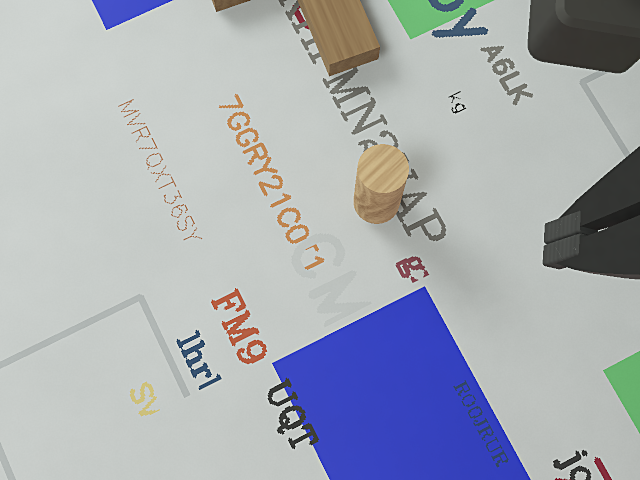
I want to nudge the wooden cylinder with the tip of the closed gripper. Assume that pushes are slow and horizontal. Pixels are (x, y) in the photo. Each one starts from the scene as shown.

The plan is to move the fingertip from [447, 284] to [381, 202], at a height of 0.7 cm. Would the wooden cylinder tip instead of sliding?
No.

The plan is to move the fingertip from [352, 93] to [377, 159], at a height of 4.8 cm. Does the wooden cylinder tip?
Yes
